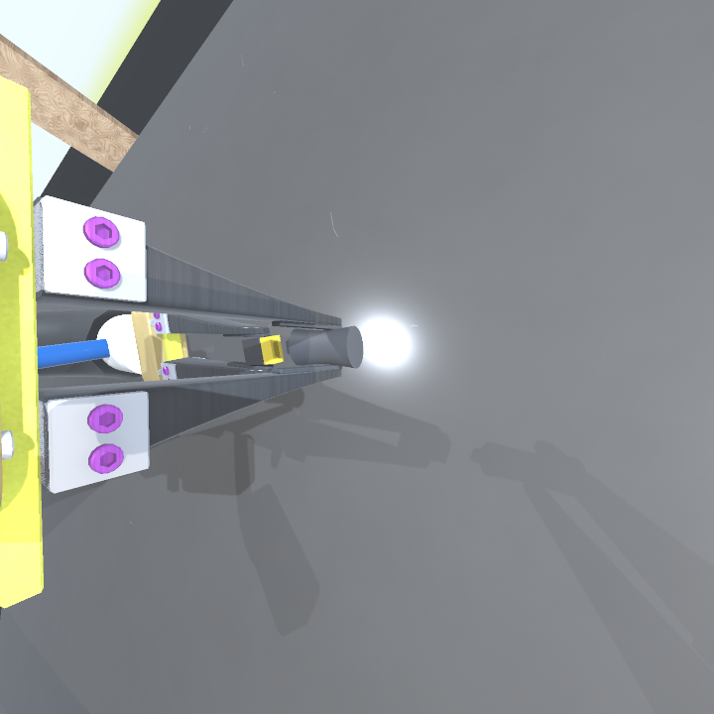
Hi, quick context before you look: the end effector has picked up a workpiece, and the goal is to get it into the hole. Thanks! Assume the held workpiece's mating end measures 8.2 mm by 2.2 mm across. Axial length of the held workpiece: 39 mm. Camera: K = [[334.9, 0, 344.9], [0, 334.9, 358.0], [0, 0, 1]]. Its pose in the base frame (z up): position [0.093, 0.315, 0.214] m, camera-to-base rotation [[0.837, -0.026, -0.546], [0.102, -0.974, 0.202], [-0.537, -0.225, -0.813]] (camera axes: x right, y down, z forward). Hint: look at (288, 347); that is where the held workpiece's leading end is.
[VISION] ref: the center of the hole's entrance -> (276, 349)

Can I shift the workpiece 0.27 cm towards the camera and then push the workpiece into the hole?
Not yet. That move goes the wrong way. Tilt the workpiece's tail end 4° up in the image, pivoting on its tip. Move the workpiece 0.27 cm away from the camera. Then push it straight in.
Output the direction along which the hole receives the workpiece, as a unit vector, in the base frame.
[-1.00, 0.00, -0.09]
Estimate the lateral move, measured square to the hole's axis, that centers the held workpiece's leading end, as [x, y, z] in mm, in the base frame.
[0.2, 0.4, -2.7]
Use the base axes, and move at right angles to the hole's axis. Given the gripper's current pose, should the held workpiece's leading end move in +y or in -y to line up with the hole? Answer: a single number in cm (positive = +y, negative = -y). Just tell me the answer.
0.04
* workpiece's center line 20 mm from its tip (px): (319, 347)
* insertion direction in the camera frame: [-0.79, 0.05, 0.62]
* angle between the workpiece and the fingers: 90°
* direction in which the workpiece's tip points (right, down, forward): [-0.80, -0.02, 0.60]
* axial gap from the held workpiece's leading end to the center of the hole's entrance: 1.13 cm
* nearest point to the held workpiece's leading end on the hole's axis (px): (292, 347)
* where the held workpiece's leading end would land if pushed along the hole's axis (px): (272, 348)
